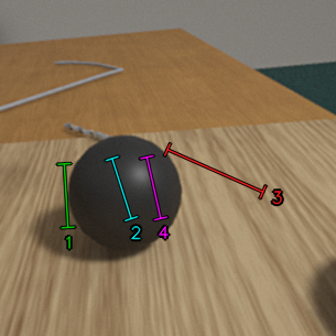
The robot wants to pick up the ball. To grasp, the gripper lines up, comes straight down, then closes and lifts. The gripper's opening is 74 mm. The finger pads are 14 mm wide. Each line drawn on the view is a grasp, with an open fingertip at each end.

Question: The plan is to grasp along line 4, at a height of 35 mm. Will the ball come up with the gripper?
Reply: Yes
